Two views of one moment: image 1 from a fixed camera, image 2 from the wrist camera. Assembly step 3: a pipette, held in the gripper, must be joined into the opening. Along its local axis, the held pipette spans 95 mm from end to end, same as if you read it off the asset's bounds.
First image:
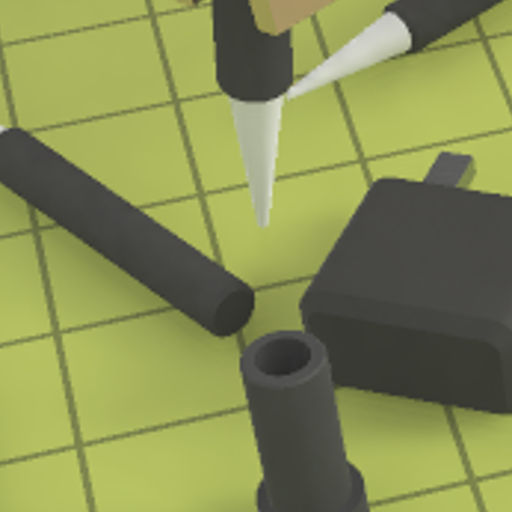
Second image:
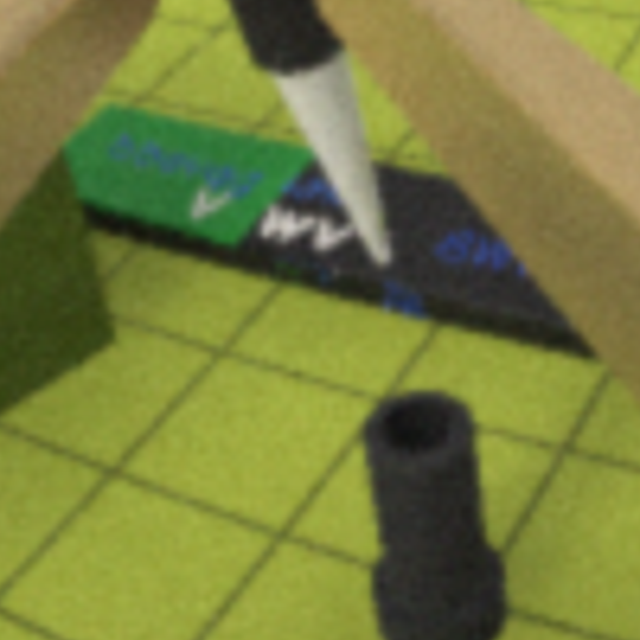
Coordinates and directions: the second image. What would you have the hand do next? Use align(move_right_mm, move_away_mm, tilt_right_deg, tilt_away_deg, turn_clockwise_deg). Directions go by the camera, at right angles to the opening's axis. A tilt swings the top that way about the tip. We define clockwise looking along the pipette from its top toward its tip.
align(1.2, 0.4, 10, 0, 0)
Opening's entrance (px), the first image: [282, 356]
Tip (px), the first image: [262, 223]
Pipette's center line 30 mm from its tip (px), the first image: [254, 67]
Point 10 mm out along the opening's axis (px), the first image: [272, 306]
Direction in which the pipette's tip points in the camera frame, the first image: [-0.11, 0.63, 0.77]
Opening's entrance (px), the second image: [417, 426]
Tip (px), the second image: [383, 259]
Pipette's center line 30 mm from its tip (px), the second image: [296, 27]
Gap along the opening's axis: 0.026 m
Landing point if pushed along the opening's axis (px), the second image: [407, 430]
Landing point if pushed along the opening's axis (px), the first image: [290, 358]
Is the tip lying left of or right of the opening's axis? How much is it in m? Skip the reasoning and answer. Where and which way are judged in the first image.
Right, 0.001 m
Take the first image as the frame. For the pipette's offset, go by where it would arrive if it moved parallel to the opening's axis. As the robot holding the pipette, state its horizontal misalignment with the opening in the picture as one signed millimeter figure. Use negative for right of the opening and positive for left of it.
-1 mm
